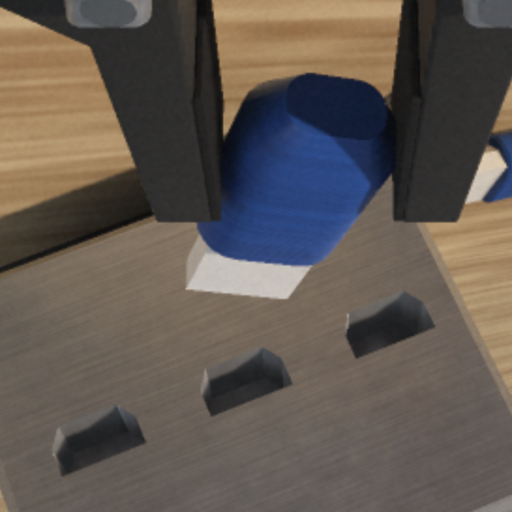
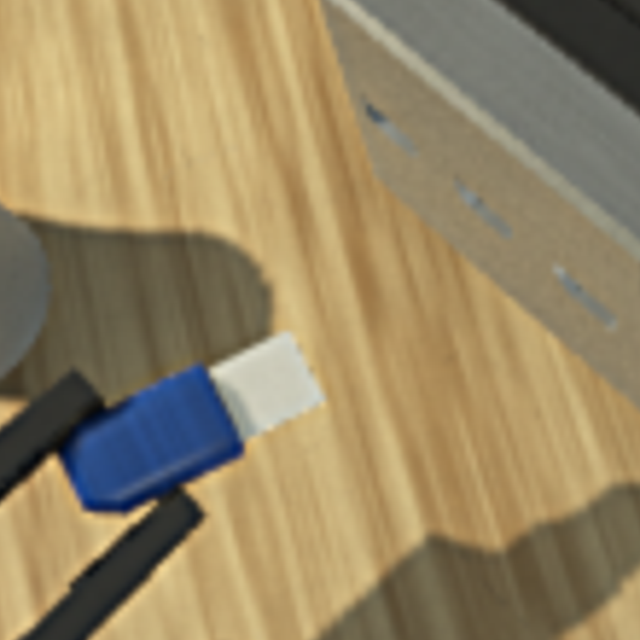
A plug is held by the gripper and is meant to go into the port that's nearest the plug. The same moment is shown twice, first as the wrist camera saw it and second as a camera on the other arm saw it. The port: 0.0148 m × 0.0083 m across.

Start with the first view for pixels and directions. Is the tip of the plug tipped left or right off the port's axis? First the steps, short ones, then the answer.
Tip at (237, 269)
30 mm back along its center line: (293, 176)
If it were straight, that would be at (224, 169)
The difference has a component of 68.0 px right
At about 8.58 px/mm, that's 68.0 / 8.58 = 7.9 mm
Its back end leans asin(7.9 / 30) = 15° that way, so its tip points left
Answer: left

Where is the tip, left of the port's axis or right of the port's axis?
right

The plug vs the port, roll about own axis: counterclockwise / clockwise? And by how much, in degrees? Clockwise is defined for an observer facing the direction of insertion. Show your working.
Across its tip, its midline runs from (186, 264) to (286, 274)
Matched to the port, that would run from (190, 283) to (282, 255)
So it's rolled about 23° clockwise
Answer: 23° clockwise

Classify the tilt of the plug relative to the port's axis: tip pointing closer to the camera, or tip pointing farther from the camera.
farther

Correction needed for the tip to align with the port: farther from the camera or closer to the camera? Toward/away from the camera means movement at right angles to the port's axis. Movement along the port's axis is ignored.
closer
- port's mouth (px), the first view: (243, 378)
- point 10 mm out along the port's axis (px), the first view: (240, 359)
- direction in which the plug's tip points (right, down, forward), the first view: [-0.27, 0.31, 0.91]
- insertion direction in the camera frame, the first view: [0.00, 0.34, 0.94]
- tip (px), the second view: (306, 367)
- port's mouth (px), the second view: (485, 212)
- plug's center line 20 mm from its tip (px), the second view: (207, 416)
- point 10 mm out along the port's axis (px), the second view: (446, 248)
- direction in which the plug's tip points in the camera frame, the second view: [0.82, -0.41, 0.40]
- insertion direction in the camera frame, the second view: [0.67, -0.63, 0.40]
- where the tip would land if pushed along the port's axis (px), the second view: (479, 210)
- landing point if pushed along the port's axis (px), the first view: (249, 370)

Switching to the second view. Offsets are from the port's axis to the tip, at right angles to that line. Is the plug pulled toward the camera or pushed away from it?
pushed

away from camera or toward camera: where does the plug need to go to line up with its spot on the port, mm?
toward camera, 1.6 mm
